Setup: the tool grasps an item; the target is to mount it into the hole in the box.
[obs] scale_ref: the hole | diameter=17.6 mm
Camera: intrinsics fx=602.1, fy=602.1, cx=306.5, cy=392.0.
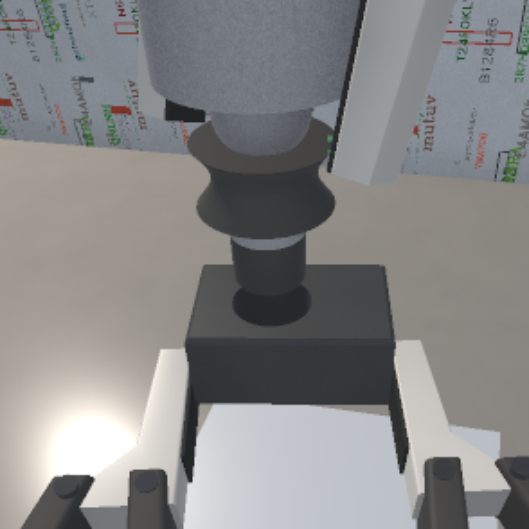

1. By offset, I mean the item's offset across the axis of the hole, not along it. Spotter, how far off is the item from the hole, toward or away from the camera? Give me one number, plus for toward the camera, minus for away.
-2.9 mm
